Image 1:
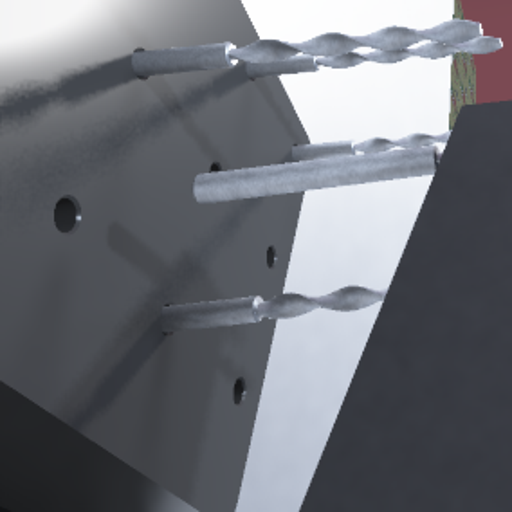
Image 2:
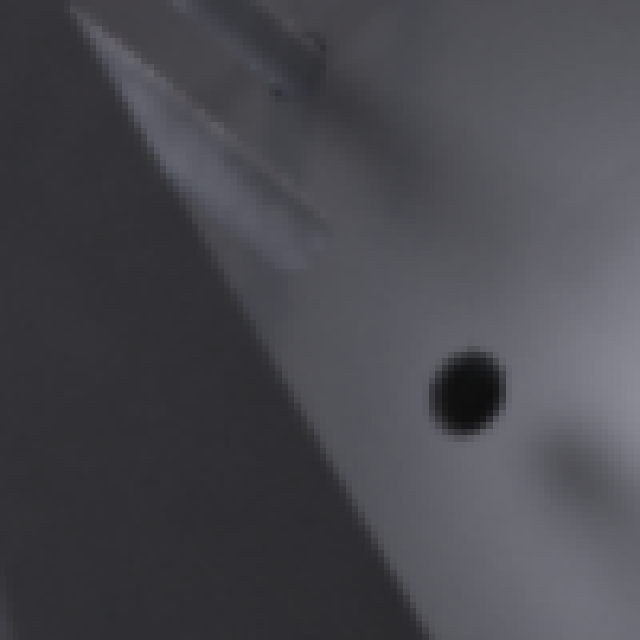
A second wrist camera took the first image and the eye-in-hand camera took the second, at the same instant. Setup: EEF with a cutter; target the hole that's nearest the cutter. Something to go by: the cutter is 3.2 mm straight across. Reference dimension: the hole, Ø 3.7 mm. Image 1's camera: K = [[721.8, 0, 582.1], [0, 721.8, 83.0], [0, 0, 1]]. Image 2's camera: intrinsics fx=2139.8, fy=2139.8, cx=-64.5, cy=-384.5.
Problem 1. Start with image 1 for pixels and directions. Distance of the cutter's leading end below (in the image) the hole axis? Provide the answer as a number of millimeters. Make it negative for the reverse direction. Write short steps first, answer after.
Leading end at (198, 189), hole at (68, 215)
Gap along the axis ≈ 12.9 mm
Pushed straight in, it lands at (77, 202)
Its miss has a component of 11.5 px up in the image
Scale that way ≈ 9.42 px/mm
Offset = 11.5 / 9.42 = 1.2 mm
Answer: -1.2
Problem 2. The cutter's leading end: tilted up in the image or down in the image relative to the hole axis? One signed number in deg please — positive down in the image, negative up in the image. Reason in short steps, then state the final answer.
Leading end at (198, 189)
20 mm back along its center line: (383, 166)
If it were straight, that would be at (382, 169)
The difference has a component of 3.2 px up in the image
At about 9.15 px/mm, that's 3.2 / 9.15 = 0.3 mm
Its back end leans asin(0.3 / 20) = 1° that way, so its leading end points down in the image
Answer: +1
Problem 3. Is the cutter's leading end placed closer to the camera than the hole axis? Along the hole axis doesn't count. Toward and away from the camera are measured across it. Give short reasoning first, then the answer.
Image 1: leading end at (198, 189), hole at (68, 215)
Image 2: leading end at (304, 240), hole at (467, 393)
Let g be the gap along the axis, d the offset away from image 1's camera, and s the offset downward in image 1
s ≈ -1.2 mm
In image 1 it looks 11.5 mm out along the axis: 0.83 g + 0.56 d = 11.5
In image 2 it looks -1.1 mm across the axis (down is positive): -0.96 d - 0.29 s = -1.1
Solving: g = 12.8 mm, d = 1.5 mm
Answer: No
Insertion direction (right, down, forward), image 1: [-0.99, 0.10, -0.03]
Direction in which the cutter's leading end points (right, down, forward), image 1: [-0.99, 0.12, -0.05]
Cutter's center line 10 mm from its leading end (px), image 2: (170, 134)
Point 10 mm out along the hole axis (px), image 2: (349, 304)
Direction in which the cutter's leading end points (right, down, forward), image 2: [0.66, 0.59, 0.47]
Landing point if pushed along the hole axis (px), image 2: (456, 357)
